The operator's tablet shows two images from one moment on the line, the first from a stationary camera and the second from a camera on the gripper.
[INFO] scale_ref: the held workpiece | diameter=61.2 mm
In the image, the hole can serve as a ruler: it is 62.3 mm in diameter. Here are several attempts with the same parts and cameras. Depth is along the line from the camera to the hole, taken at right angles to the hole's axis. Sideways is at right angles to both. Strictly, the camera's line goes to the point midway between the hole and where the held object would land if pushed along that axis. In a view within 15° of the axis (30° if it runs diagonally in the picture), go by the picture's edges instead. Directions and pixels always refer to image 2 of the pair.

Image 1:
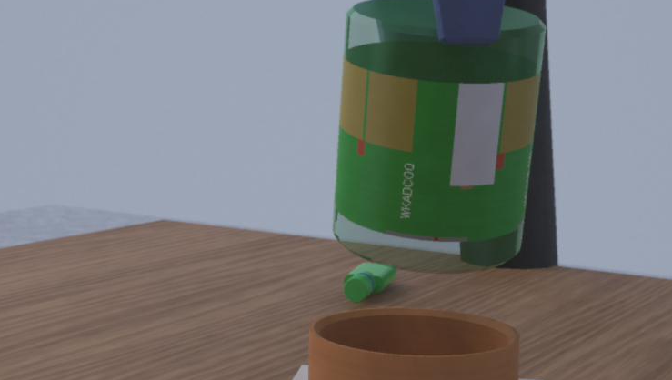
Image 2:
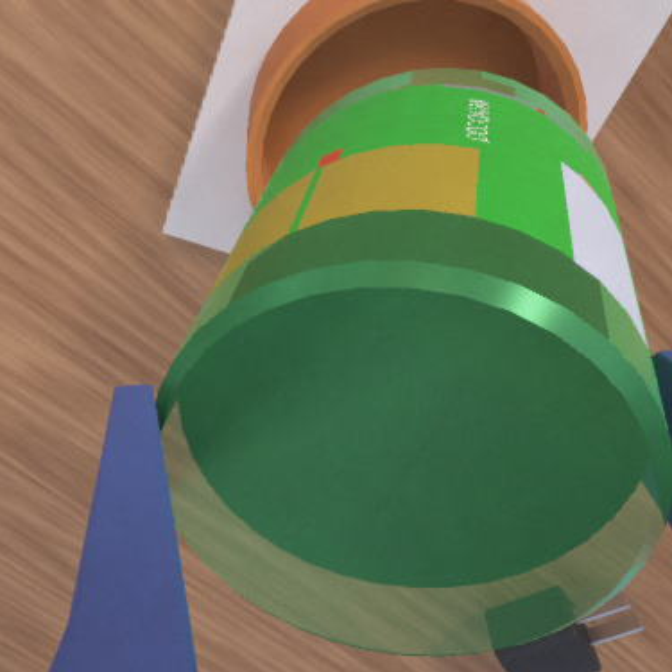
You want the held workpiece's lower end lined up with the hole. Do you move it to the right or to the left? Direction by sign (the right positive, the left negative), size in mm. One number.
1.7

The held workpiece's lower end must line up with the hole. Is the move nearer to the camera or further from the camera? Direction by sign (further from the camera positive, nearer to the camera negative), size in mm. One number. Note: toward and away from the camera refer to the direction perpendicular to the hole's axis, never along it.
-2.4
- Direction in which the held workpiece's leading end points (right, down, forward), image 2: [0.31, -0.59, 0.75]

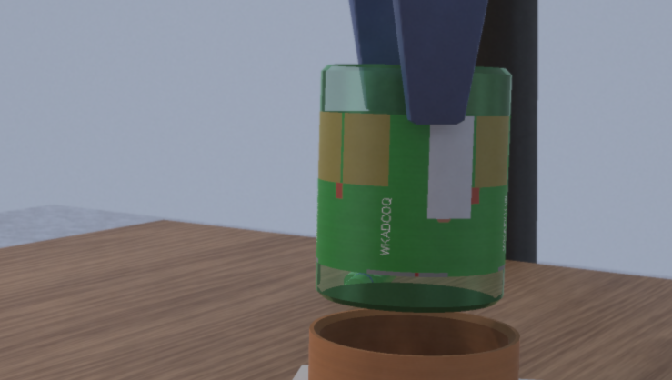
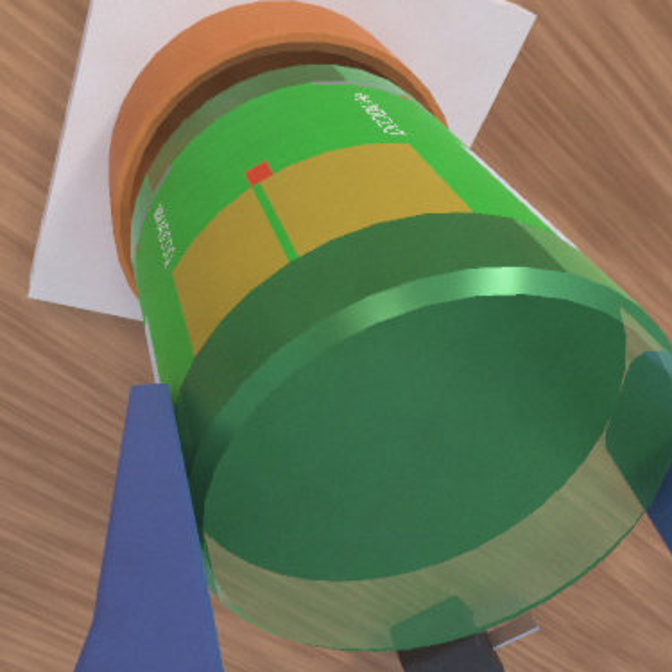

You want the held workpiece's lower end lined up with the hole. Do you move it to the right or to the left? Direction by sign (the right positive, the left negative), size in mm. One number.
0.0

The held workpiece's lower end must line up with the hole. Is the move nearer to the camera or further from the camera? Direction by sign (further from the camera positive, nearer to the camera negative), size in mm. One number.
2.7
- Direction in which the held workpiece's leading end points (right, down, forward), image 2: [-0.10, -0.62, 0.78]

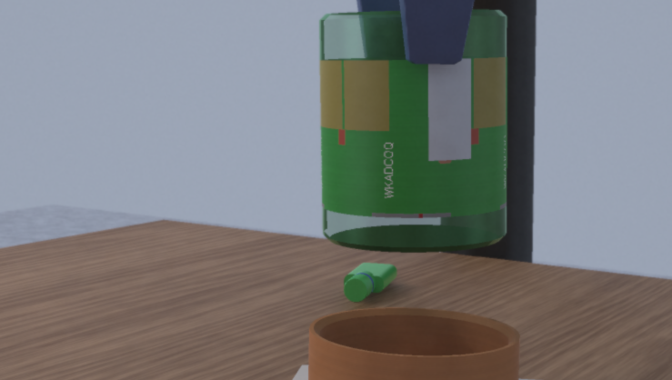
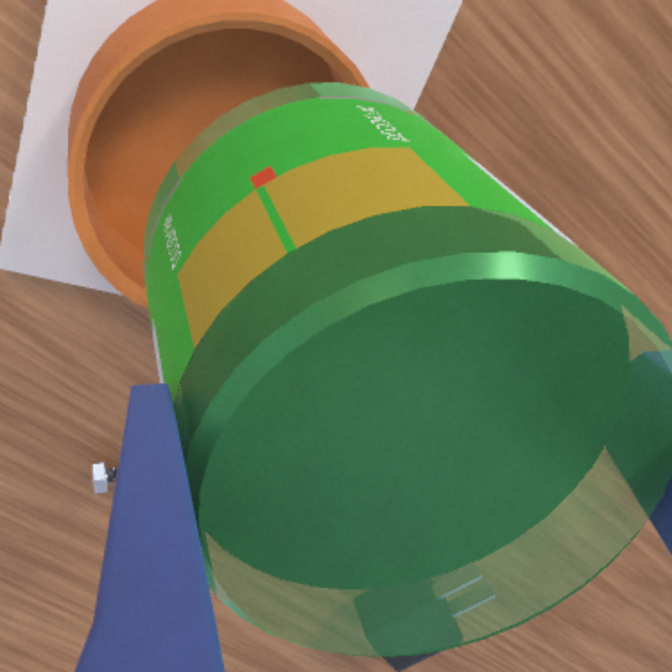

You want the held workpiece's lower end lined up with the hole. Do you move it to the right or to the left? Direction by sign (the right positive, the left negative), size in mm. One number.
-8.5

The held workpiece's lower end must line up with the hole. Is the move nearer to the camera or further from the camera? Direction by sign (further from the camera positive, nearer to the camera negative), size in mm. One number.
-5.5
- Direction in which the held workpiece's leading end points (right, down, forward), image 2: [-0.06, -0.57, 0.82]
